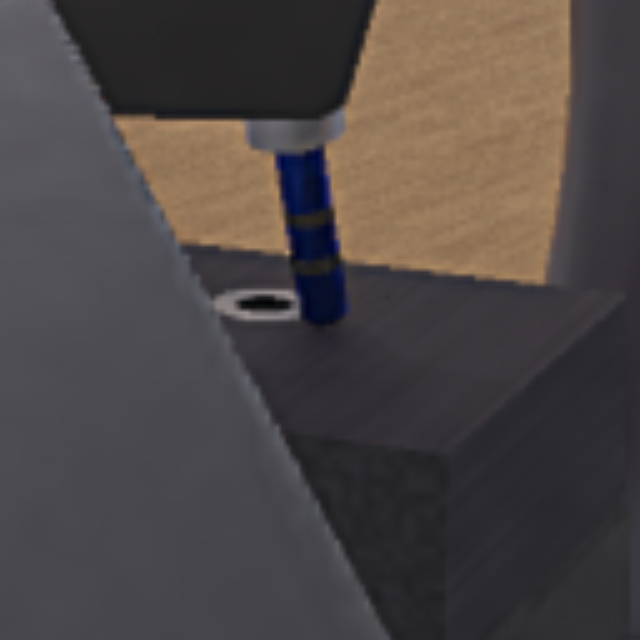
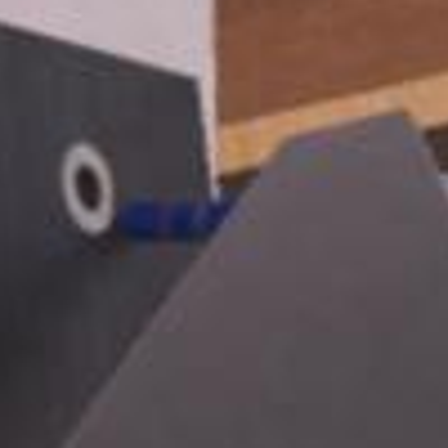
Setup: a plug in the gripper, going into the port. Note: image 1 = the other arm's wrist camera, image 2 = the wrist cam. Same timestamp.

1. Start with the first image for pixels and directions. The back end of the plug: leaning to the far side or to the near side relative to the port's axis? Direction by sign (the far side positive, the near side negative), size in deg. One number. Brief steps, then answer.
If it were straight, the plug would be seen about 73° from end-on
It's seen about 66° from end-on
Its back end leans 73 - 66 = 7° to the near side, so its leading end points to the far side
=> -7

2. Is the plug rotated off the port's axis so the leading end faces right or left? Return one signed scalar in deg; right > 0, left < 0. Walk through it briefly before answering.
Leading end at x=325, y=318
10 mm back along its center line: x=304, y=187
If it were straight, that would be at x=326, y=179
The difference has a component of 21.9 px left
At about 14.59 px/mm, that's 21.9 / 14.59 = 1.5 mm
Its back end leans asin(1.5 / 10) = 9° that way, so its leading end points right
=> 9

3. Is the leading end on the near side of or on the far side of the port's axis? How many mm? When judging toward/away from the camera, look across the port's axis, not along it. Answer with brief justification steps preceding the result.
The first image: leading end at x=325, y=318, port at x=264, y=304
The second image: leading end at x=130, y=222, port at x=88, y=187
Let g be the gap along the axis, d the offset away from the first image's camera, and s the offset to the right in the first image
s ≈ 4.2 mm
In the first image it looks -0.9 mm out along the axis: 0.96 g + 0.29 d = -0.9
In the second image it looks 3.8 mm across the axis (down is positive): -0.98 d - 0.18 s = 3.8
Solving: g = 0.5 mm, d = -4.6 mm
=> Near side, 4.6 mm
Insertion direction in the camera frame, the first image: [0.01, 0.97, 0.22]
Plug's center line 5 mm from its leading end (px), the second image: x=178, y=221
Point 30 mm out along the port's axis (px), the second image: x=415, y=112
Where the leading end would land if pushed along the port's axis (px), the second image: x=126, y=223
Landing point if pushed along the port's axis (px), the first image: x=325, y=324

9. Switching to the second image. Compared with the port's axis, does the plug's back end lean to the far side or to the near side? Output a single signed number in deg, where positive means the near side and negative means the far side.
7

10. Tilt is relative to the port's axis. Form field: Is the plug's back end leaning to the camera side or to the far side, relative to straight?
The back end leans 7° to the camera side.
